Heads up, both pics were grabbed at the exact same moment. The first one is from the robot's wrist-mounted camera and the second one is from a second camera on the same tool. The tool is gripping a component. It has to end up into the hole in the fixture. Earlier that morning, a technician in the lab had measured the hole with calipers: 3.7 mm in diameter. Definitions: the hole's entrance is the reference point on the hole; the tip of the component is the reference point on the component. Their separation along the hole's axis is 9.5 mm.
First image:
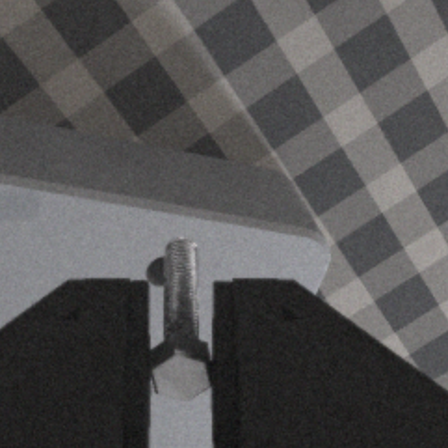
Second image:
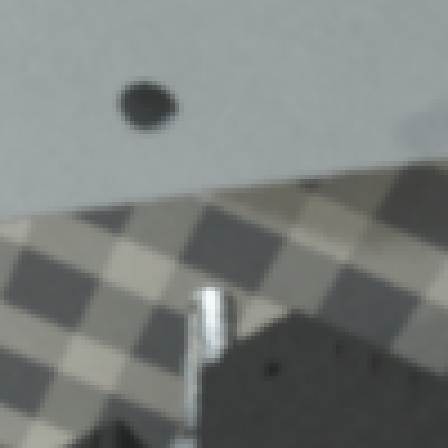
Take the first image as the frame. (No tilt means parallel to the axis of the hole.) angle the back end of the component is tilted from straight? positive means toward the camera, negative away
+4°

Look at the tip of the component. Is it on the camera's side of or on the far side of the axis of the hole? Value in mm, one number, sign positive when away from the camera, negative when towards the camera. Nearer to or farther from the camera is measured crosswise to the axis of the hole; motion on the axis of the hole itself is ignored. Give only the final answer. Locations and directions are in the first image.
-8.6

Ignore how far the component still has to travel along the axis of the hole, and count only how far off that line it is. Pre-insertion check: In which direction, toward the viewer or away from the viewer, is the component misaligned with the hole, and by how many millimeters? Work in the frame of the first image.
Toward the viewer, 8.6 mm
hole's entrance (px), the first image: (164, 271)
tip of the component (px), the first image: (181, 249)
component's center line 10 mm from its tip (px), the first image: (181, 317)
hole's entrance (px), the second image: (148, 107)
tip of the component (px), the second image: (213, 307)
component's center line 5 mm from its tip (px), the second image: (212, 356)
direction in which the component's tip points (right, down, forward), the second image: [0.00, -0.61, 0.79]
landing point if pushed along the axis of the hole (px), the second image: (243, 208)
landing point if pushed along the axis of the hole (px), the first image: (157, 195)
